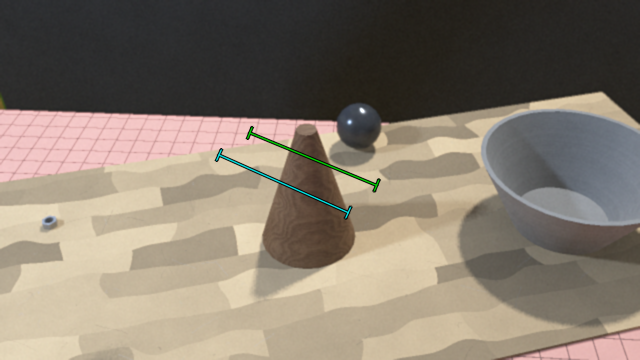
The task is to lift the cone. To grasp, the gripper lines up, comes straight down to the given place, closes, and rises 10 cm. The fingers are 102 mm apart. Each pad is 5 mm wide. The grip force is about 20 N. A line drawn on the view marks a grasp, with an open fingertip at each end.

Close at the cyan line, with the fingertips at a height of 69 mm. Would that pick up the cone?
No.
